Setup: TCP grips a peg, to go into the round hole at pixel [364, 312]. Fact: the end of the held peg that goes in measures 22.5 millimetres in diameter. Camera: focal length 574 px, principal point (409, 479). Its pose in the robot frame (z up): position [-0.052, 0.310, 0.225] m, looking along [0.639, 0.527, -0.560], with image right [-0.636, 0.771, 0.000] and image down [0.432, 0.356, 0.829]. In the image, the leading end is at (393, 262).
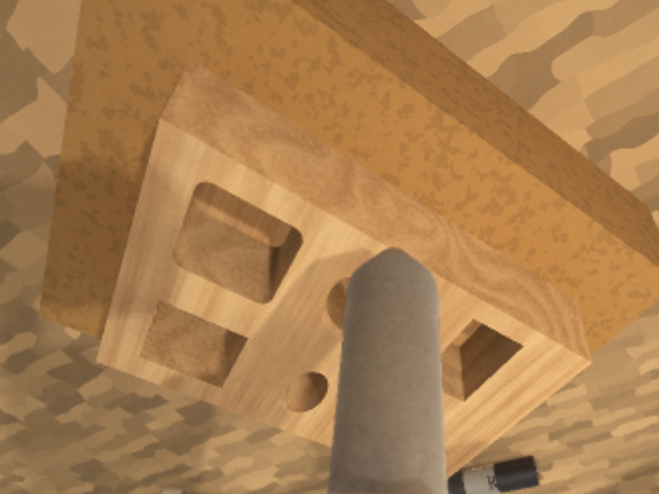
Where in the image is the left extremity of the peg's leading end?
(377, 260)

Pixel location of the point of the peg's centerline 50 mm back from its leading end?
(389, 407)

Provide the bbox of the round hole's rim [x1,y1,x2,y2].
[325, 279, 402, 341]

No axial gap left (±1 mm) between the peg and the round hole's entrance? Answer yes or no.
no

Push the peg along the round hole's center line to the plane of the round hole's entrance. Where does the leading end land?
(394, 224)

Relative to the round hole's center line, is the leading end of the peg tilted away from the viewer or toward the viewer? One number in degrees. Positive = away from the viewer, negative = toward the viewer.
0

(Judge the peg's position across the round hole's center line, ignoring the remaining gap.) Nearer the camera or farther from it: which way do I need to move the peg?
Farther from it.

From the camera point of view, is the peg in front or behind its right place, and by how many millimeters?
In front, 31.1 mm

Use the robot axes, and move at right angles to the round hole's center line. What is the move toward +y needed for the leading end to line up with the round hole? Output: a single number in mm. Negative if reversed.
11.3

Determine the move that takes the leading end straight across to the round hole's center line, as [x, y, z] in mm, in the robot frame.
[29.9, 11.3, 0.0]

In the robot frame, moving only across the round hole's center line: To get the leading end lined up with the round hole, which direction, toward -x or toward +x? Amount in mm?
+x, 29.9 mm

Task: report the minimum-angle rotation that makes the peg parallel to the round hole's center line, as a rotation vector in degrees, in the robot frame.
[0, 0, 0]
